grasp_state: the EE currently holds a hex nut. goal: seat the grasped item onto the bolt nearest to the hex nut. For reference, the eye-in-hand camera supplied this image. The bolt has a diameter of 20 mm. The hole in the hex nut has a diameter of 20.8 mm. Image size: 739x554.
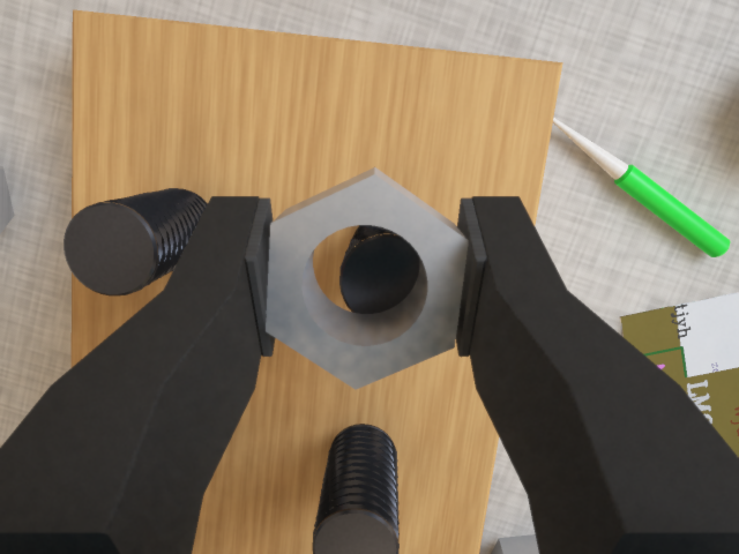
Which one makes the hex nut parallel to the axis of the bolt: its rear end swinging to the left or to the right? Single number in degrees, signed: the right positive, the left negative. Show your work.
Leading end at (366, 263)
10 mm back along its center line: (365, 276)
If it were straight, that would be at (364, 274)
The difference has a component of 1.1 px to the right
At about 5.65 px/mm, that's 1.1 / 5.65 = 0.2 mm
Its rear end leans asin(0.2 / 10) = 1° that way, so its leading end points to the left
Final answer: -1
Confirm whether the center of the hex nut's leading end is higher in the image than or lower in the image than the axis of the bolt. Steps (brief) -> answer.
Leading end at (366, 263), bolt at (387, 282)
Gap along the axis ≈ 2.2 mm
Pushed straight on, it lands at (366, 261)
Its miss has a component of 21.2 px toward the top of the picture
Scale that way ≈ 4.93 px/mm
Offset = 21.2 / 4.93 = 4.3 mm
Final answer: Higher
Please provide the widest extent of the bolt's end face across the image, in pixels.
91 px
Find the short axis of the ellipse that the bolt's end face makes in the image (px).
88 px
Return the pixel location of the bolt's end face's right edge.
(433, 282)
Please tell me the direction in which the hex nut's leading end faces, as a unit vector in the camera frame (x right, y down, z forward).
[0.02, -0.24, 0.97]
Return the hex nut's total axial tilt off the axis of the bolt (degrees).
2 degrees
